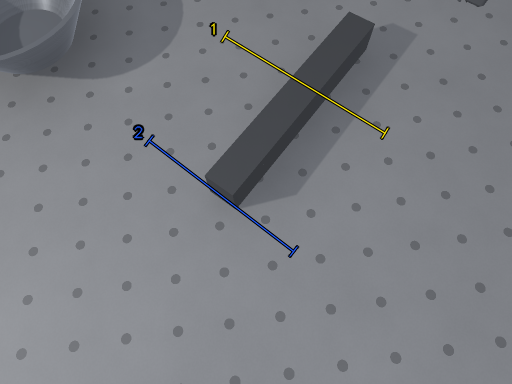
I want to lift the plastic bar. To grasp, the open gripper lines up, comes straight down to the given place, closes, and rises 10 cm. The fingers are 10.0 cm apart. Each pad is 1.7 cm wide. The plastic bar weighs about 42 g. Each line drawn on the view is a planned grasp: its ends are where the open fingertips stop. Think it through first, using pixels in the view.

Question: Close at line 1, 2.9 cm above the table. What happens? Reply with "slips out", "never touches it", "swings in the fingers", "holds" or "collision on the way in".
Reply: Open fingertips: (225, 36) and (384, 133)
Way in: clear.
Between the pads: nothing. They close 1.0 cm short of it.
Answer: never touches it
